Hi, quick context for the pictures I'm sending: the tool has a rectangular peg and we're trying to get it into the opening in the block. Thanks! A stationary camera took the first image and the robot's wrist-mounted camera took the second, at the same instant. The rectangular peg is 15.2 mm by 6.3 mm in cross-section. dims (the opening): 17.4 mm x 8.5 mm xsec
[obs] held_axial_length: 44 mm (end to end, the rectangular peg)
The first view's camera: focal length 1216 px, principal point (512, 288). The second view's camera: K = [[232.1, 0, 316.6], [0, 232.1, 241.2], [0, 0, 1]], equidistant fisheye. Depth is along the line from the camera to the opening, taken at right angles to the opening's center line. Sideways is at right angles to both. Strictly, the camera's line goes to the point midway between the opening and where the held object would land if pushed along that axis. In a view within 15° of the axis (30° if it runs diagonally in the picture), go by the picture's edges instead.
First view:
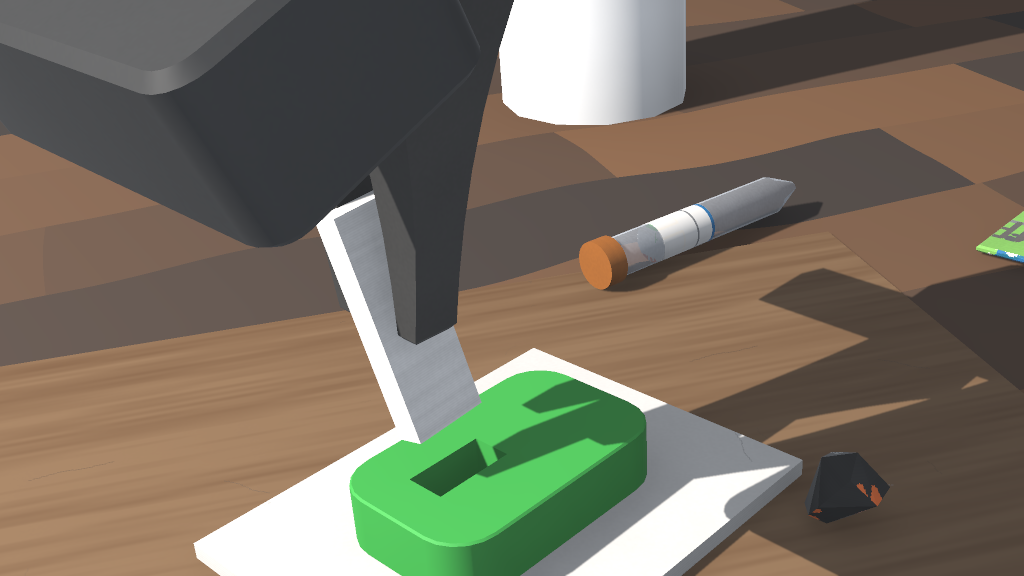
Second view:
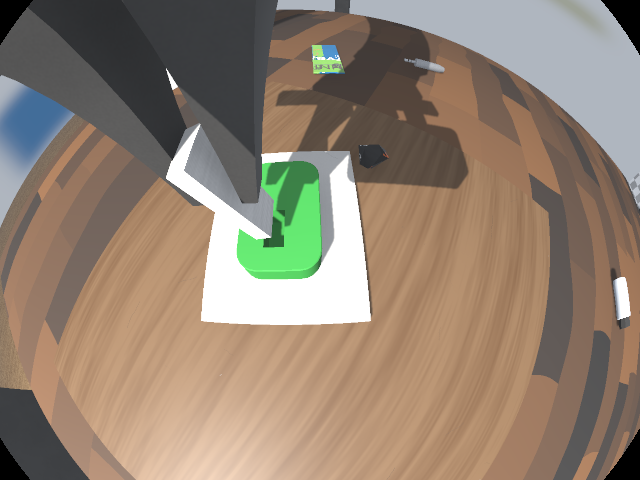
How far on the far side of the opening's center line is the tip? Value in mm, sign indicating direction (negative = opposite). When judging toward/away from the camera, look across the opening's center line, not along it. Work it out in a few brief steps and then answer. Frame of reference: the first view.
The first view: tip at (441, 420), opening at (458, 466)
The second view: tip at (265, 219), opening at (274, 227)
Let g be the gap along the axis, d the offset away from the first view's camera, and s the offset to the right in the first view
s ≈ -2.4 mm
In the first view it looks 8.7 mm out along the axis: 0.82 g + 0.57 d = 8.7
In the second view it looks -2.2 mm across the axis (right is positive): -0.49 d + 0.87 s = -2.2
Solving: g = 10.5 mm, d = 0.2 mm
Answer: +0.2

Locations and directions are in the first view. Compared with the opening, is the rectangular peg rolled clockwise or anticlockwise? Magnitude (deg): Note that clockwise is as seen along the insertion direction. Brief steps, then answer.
Across its tip, its midline runs from (410, 441) to (471, 400)
Matched to the opening, that would run from (411, 441) to (470, 400)
So it's rolled about 2° clockwise
Answer: 2 degrees clockwise

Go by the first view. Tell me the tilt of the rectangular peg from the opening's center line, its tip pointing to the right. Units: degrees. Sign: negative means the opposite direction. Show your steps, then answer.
Tip at (441, 420)
30 mm back along its center line: (385, 273)
If it were straight, that would be at (426, 274)
The difference has a component of 40.9 px to the left
At about 5.73 px/mm, that's 40.9 / 5.73 = 7.1 mm
Its top leans asin(7.1 / 30) = 14° that way, so its tip points to the right
Answer: +14

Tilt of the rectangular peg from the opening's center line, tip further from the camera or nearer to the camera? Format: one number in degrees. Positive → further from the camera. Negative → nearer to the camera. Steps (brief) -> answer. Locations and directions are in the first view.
If it were straight, the rectangular peg would be seen about 57° from end-on
It's seen about 67° from end-on
Its top leans 67 - 57 = 10° further from the camera, so its tip points nearer to the camera
Answer: -10

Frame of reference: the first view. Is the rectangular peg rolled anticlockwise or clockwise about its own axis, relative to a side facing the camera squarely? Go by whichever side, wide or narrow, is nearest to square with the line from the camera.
Anticlockwise
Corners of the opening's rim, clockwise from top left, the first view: (409, 479), (475, 438), (507, 454), (440, 496)
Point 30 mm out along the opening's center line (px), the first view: (445, 326)
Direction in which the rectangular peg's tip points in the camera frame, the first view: [0.31, 0.90, 0.31]
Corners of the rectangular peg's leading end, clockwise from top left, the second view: (259, 202), (273, 200), (271, 237), (256, 239)
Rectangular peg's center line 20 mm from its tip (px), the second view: (235, 194)
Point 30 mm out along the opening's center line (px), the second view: (258, 183)
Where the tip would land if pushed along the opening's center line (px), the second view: (270, 231)
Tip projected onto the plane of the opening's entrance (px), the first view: (446, 467)
